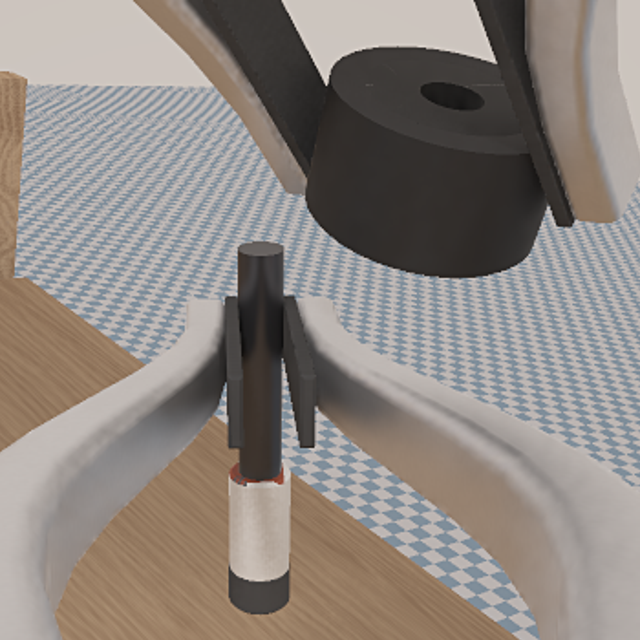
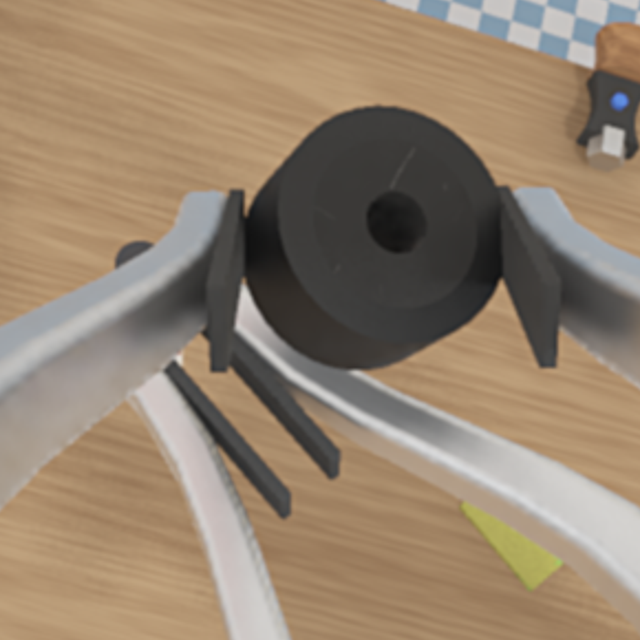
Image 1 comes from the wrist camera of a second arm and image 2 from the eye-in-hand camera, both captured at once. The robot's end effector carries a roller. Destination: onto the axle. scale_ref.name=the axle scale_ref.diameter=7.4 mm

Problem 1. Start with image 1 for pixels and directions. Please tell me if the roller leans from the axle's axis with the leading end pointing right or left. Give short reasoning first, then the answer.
Leading end at (417, 218)
10 mm back along its center line: (436, 151)
If it were straight, that would be at (422, 145)
The difference has a component of 13.2 px right
At about 7.64 px/mm, that's 13.2 / 7.64 = 1.7 mm
Its tail end leans asin(1.7 / 10) = 10° that way, so its leading end points left
=> Left
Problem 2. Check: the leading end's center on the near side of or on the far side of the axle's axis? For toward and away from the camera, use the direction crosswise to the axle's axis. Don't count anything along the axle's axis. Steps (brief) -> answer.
Image 1: leading end at (417, 218), axle at (261, 248)
Image 2: leading end at (348, 260), axle at (140, 263)
Let g be the gap along the axis, d the offset away from image 1's camera, and s the offset to the right in image 1
s ≈ 22.7 mm
In image 1 it looks 4.0 mm out along the axis: 0.95 g + 0.31 d - 0.02 s = 4.0
In image 2 it looks -2.7 mm out along the axis: 0.36 g + 0.84 d + 0.41 s = -2.7
Solving: g = 10.9 mm, d = -19.0 mm
=> Near side
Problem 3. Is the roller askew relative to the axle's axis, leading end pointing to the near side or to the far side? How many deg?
Far side, 12 deg
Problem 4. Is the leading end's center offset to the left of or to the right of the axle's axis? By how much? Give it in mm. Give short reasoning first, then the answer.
Leading end at (417, 218), axle at (261, 248)
Gap along the axis ≈ 10.7 mm
Pushed straight on, it lands at (412, 292)
Its miss has a component of 152.5 px right
Scale that way ≈ 6.71 px/mm
Offset = 152.5 / 6.71 = 22.7 mm
=> Right, 22.7 mm
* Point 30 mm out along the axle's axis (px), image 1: (262, 50)
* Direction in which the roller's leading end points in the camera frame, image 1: [-0.14, 0.76, 0.63]
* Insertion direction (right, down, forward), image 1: [0.02, 0.89, 0.46]
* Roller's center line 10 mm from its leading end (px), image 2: (374, 239)
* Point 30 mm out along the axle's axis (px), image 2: (129, 178)
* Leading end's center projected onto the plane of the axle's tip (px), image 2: (340, 287)
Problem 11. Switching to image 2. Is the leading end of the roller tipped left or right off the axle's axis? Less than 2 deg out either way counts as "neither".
Left
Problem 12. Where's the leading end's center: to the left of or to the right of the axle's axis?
Right
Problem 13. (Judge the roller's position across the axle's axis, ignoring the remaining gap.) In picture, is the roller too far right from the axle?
Yes
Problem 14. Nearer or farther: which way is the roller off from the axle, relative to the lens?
Nearer
